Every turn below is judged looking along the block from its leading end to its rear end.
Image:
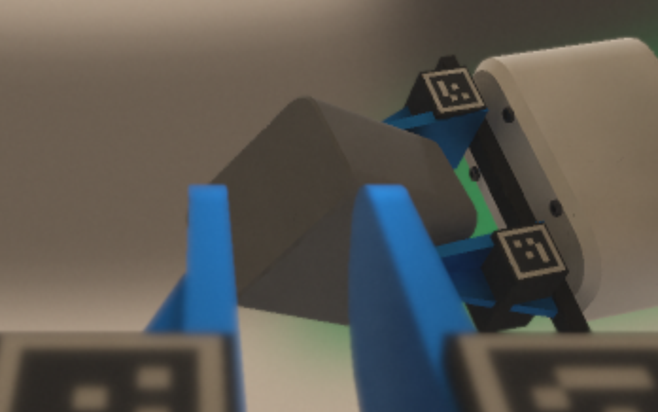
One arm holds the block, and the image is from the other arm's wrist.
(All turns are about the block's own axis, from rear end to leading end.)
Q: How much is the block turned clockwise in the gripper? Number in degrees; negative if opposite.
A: -6
